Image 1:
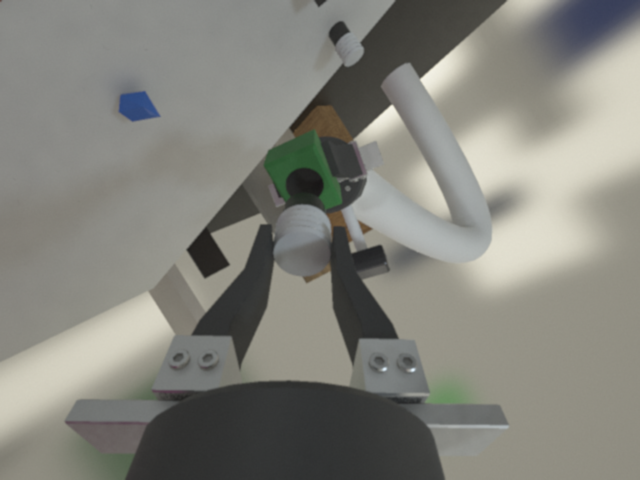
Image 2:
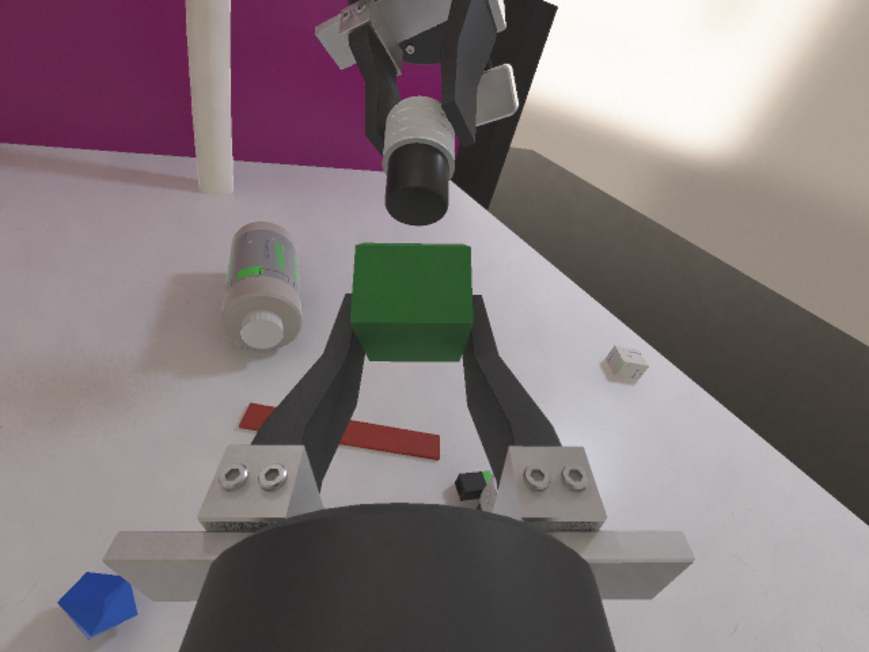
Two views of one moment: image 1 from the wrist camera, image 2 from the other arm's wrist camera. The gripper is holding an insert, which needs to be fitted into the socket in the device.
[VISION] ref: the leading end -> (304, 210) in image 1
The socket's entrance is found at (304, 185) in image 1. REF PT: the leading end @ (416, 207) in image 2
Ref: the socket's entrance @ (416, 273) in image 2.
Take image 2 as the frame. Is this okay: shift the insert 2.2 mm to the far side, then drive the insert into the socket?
Not yet. Swing the insert's back end 3° to the near side, pivoting on its leading end. Then make that move, and slide it straight in.
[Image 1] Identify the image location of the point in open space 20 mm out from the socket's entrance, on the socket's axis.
(303, 201)
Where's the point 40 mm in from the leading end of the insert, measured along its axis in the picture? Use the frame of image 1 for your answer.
(302, 250)
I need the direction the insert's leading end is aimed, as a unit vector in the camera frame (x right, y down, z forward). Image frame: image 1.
[-0.01, -0.57, 0.82]
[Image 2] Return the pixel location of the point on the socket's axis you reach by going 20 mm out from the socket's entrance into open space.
(416, 227)
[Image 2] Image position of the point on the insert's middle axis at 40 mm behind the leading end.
(420, 130)
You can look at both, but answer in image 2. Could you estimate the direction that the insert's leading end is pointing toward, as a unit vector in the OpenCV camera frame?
[-0.03, 0.93, -0.37]
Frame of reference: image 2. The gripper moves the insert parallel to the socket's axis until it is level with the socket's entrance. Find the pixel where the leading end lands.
(415, 271)
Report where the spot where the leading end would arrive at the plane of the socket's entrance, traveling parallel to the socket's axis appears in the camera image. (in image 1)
(305, 188)
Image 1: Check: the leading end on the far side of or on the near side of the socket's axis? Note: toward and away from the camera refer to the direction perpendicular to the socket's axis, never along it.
far side
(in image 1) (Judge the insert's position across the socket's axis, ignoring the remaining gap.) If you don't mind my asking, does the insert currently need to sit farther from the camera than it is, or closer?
closer
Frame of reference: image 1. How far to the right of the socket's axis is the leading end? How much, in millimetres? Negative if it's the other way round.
0.8
